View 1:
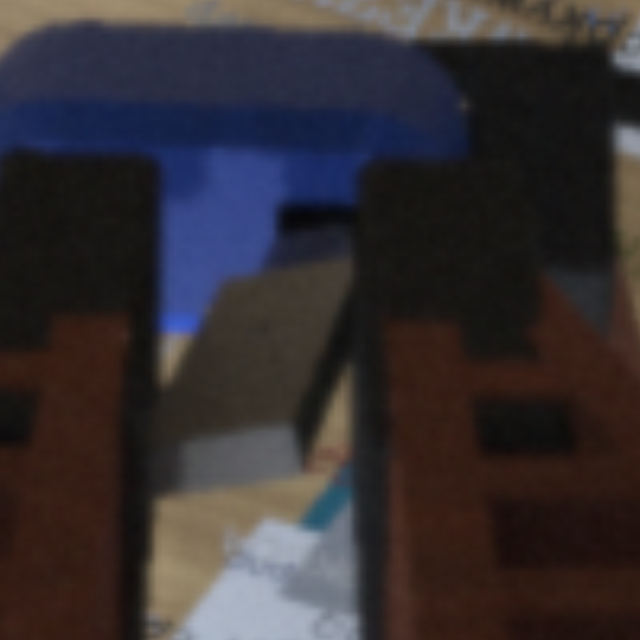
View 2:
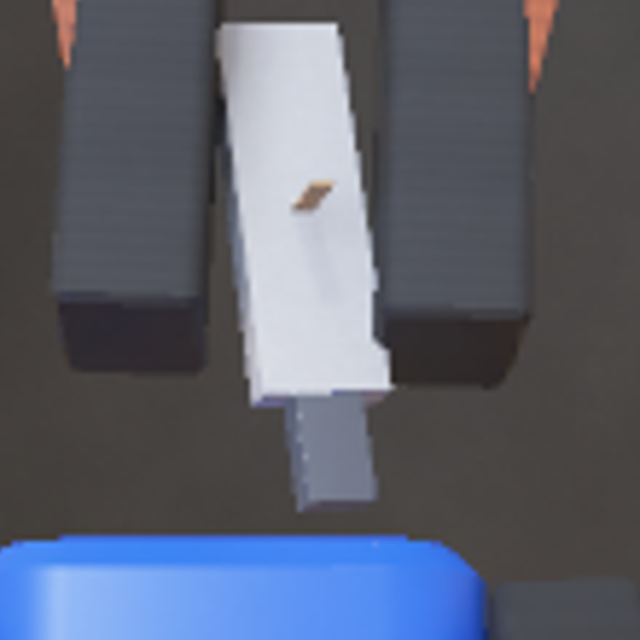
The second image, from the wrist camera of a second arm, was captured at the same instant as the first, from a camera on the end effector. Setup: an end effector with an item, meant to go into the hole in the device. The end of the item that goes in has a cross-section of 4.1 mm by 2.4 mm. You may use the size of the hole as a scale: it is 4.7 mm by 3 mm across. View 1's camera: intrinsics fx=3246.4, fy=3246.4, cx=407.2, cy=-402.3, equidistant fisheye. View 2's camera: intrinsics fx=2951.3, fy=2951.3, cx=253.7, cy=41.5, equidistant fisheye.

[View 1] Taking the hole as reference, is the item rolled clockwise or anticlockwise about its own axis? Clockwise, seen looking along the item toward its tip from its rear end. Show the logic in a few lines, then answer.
Across its tip, its midline runs from (280, 255) to (352, 242)
Matched to the hole, that would run from (279, 246) to (353, 251)
So it's rolled about 15° anticlockwise
Answer: anticlockwise

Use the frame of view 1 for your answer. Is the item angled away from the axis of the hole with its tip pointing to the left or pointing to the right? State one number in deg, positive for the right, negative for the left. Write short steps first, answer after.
Tip at (316, 248)
30 mm back along its center line: (216, 463)
If it were straight, that would be at (293, 491)
The difference has a component of 79.0 px to the left
At about 21.61 px/mm, that's 79.0 / 21.61 = 3.7 mm
Its rear end leans asin(3.7 / 30) = 7° that way, so its tip points to the right
Answer: 7

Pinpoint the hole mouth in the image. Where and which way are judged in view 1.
(318, 227)

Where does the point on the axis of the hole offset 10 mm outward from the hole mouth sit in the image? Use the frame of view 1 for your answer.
(311, 297)

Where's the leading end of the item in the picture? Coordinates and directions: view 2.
(337, 506)

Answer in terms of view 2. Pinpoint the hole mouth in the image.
(338, 559)

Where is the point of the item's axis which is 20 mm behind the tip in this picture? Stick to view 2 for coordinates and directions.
(292, 185)

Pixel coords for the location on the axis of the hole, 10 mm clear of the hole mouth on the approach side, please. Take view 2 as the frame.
(336, 391)

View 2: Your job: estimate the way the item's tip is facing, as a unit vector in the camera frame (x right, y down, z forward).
[0.13, 0.91, -0.40]

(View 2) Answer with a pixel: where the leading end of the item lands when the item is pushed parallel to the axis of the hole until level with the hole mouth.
(338, 559)

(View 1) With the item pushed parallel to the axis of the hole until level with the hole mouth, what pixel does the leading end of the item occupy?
(318, 227)
